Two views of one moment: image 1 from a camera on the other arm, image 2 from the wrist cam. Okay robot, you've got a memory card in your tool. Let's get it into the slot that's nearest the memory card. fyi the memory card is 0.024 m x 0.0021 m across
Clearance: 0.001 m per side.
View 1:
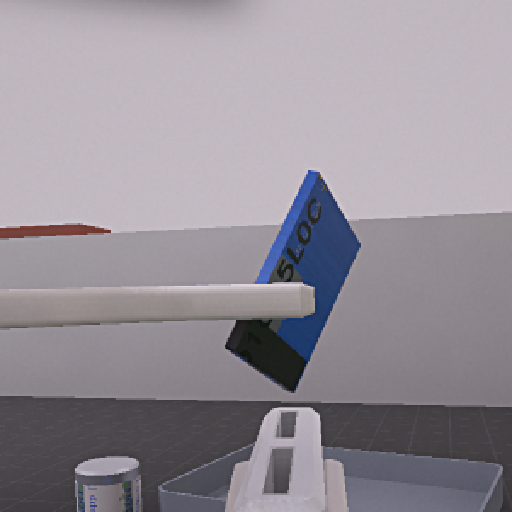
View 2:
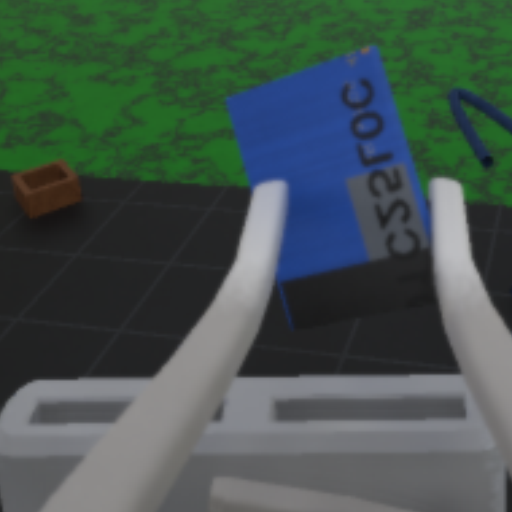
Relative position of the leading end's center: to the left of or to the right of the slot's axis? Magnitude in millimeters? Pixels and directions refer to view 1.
2.4 mm left
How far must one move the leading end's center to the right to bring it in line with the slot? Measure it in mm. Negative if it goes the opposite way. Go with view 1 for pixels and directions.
+2.4
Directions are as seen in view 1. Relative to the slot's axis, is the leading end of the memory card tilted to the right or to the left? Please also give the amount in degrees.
26 deg left
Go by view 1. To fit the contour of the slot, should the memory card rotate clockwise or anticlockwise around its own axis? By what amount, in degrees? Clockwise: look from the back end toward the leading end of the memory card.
26 deg anticlockwise
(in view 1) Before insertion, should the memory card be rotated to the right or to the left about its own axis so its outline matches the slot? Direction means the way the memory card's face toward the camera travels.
Right
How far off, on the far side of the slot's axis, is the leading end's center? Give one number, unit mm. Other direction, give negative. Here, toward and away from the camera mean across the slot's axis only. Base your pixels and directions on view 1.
-0.4
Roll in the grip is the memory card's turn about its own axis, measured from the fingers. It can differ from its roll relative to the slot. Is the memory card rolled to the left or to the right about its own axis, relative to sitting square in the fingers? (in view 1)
Left
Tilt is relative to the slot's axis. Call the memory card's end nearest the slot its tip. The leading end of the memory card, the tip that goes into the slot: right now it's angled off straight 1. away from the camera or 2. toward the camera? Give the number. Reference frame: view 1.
2
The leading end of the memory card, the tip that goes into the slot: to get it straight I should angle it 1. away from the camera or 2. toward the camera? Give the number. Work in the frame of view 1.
1
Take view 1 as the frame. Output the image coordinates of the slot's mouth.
x=279, y=466
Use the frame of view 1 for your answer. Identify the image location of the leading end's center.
x=262, y=373
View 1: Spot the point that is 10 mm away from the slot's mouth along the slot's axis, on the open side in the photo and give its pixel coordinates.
x=277, y=410
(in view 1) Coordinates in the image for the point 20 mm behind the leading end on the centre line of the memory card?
x=310, y=269
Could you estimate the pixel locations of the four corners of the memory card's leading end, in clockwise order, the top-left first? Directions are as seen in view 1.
x=223, y=347, x=234, y=351, x=294, y=393, x=284, y=390
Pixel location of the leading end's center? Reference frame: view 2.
x=369, y=314
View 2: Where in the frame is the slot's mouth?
x=369, y=406
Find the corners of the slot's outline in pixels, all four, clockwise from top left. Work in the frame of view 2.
x=274, y=396, x=464, y=394, x=466, y=416, x=271, y=418
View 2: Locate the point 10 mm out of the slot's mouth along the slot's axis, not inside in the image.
x=366, y=345
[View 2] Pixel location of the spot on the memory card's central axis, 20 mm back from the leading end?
x=324, y=161
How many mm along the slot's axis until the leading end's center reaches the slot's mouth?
16.6 mm
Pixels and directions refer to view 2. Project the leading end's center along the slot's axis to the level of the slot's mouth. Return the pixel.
x=373, y=419
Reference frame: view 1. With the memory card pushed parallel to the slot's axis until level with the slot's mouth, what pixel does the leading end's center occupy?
x=265, y=468
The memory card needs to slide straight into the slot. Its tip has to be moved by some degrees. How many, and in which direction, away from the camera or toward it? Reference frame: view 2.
27 degrees, away from the camera.
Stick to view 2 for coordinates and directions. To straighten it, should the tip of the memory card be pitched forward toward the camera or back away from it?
The tip should be pitched back away from the camera.
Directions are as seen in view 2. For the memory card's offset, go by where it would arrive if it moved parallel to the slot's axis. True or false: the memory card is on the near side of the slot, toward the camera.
True
